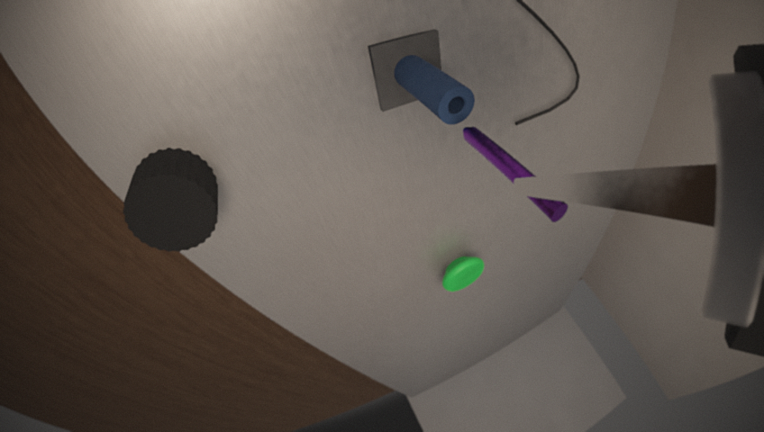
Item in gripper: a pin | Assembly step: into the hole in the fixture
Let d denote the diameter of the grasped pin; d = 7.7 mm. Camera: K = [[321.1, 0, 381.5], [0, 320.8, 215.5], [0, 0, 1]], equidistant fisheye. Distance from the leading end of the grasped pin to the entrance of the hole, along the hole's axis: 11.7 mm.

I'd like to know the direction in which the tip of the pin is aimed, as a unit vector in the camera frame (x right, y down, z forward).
[-0.36, -0.63, 0.69]

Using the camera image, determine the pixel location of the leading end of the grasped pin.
(465, 129)

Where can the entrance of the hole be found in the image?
(457, 105)

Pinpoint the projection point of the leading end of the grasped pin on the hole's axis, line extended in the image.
(471, 117)

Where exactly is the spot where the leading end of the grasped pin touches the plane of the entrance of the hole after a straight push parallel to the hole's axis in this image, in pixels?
(451, 117)

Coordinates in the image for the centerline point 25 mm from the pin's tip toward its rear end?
(499, 158)

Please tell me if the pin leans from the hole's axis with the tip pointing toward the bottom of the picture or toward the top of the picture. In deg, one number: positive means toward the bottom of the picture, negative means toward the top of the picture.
2

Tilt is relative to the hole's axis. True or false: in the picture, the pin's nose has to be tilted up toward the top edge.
True

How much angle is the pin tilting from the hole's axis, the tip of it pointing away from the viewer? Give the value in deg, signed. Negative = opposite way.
3

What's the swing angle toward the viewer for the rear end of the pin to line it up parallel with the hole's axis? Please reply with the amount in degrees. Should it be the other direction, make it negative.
-3
